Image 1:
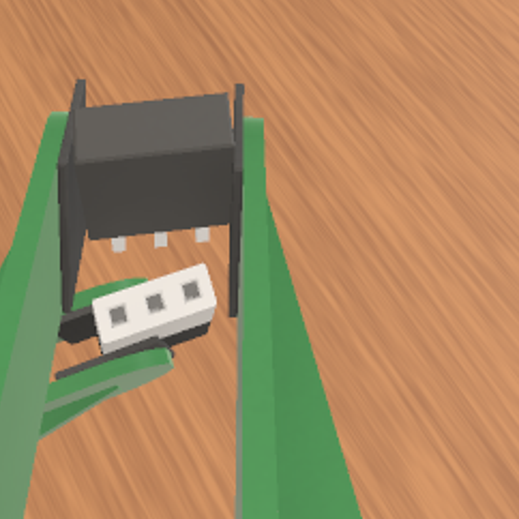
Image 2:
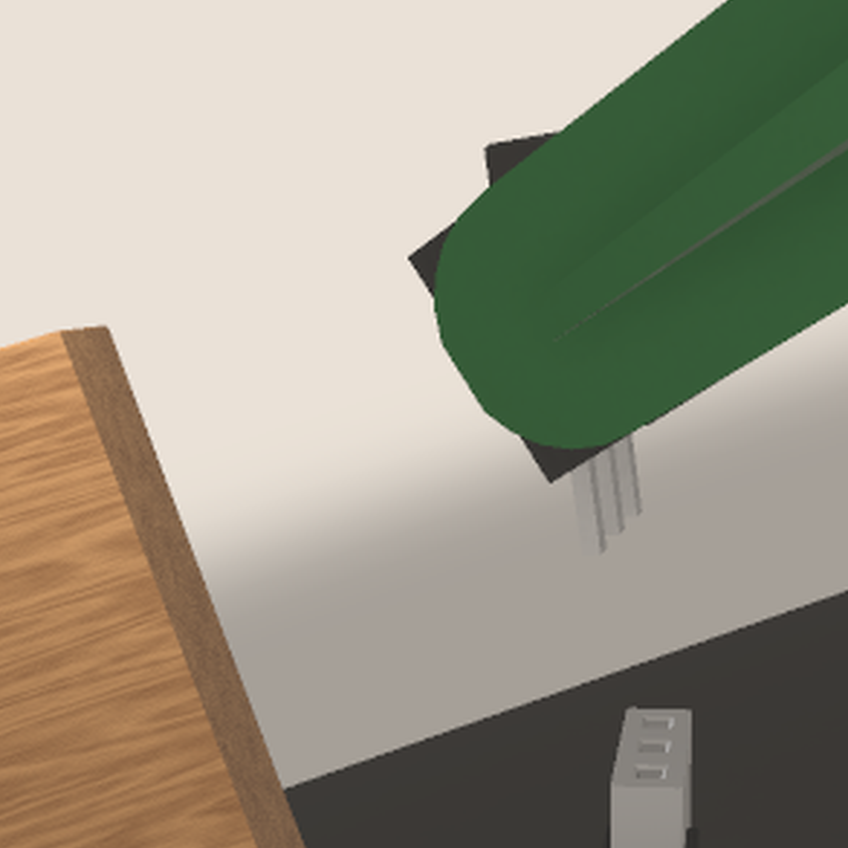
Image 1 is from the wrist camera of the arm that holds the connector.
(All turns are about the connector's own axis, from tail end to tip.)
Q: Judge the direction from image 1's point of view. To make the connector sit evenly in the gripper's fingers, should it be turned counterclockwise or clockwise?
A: clockwise

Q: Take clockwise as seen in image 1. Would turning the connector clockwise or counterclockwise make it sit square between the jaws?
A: clockwise

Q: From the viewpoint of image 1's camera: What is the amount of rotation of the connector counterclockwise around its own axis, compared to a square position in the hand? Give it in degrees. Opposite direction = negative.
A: 8
